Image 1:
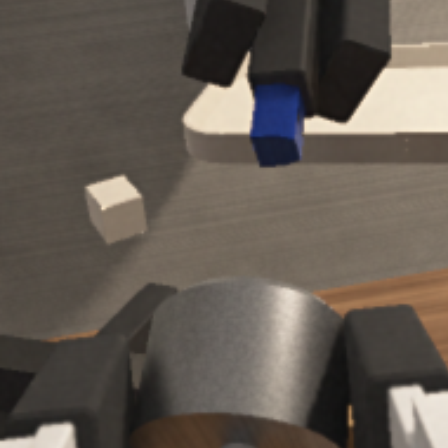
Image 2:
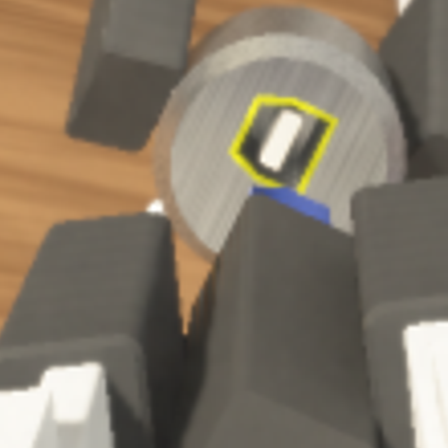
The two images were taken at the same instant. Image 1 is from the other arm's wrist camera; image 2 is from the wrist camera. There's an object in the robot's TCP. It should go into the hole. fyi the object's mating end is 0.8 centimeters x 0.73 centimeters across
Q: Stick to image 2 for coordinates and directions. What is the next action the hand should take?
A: It's lined up and straight, so guide it straight in.
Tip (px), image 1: (276, 152)
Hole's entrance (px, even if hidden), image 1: (256, 312)
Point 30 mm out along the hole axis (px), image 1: (275, 148)
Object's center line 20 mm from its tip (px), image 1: (285, 65)
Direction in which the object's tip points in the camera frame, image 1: [-0.06, 0.73, -0.68]
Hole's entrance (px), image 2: (281, 142)
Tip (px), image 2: (275, 228)
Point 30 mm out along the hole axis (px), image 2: (276, 233)
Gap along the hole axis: 29.0 mm
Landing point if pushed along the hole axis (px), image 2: (279, 141)
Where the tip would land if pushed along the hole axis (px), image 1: (258, 311)
